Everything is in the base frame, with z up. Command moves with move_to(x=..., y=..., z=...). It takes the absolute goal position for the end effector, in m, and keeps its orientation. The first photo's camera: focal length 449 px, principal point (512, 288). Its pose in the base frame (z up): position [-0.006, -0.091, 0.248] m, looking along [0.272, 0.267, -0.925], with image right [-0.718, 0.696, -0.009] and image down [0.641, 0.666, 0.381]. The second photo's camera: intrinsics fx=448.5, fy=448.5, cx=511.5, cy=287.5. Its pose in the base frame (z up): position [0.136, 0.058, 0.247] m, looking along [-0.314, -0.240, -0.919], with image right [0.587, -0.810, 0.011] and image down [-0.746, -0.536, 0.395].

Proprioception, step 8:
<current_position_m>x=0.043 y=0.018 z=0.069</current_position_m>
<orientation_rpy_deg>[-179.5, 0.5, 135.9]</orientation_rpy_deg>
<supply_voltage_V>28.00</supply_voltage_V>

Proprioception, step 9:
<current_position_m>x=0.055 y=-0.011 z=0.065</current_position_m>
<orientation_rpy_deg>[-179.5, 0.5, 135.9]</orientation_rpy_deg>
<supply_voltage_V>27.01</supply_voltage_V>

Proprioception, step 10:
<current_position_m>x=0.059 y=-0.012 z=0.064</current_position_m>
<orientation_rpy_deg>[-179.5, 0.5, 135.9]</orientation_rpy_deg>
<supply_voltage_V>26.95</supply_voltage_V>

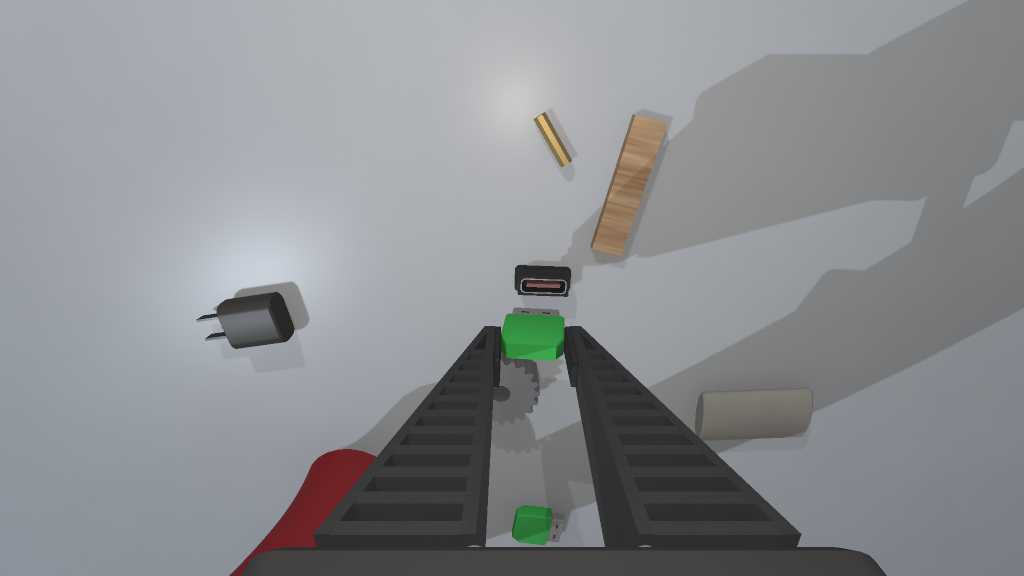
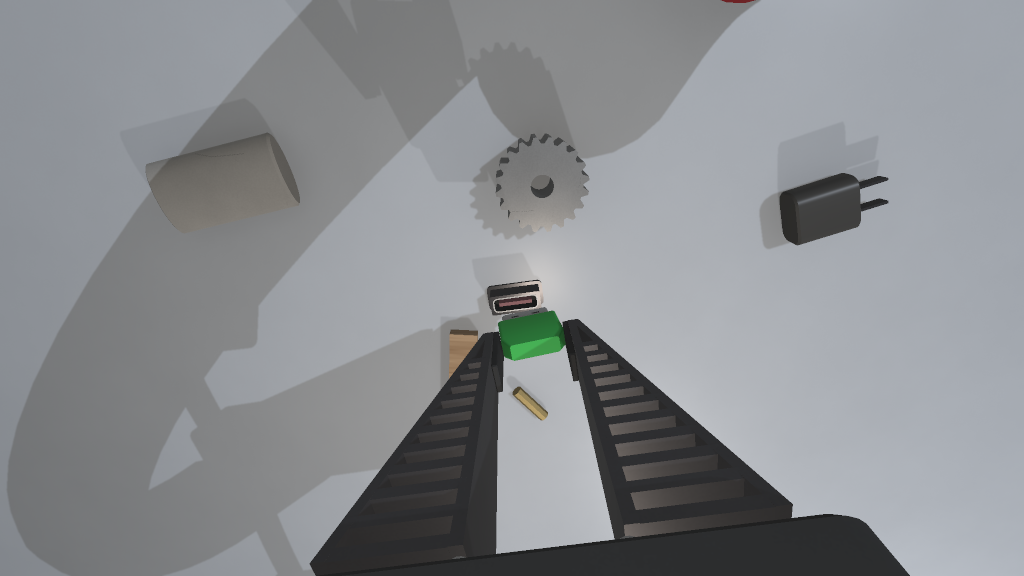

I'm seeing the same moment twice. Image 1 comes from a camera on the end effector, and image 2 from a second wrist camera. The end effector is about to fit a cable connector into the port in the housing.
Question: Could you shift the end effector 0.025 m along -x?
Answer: move_to(x=0.034, y=-0.012, z=0.064)
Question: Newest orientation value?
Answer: [-179.5, 0.5, 135.9]
